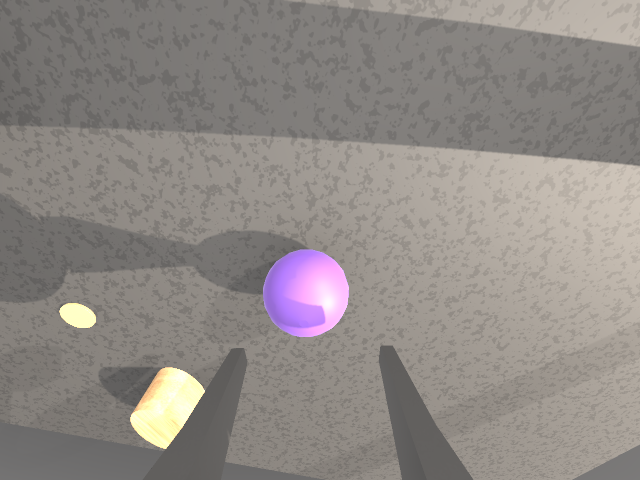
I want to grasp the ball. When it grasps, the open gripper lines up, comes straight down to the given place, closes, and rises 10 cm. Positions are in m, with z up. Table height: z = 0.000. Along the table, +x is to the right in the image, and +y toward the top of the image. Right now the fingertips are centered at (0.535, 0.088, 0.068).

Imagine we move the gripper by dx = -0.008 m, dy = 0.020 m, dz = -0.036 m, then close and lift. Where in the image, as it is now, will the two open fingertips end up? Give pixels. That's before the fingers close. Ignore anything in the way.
(243, 271) and (354, 269)

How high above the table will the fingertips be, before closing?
0.032 m

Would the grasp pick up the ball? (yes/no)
no
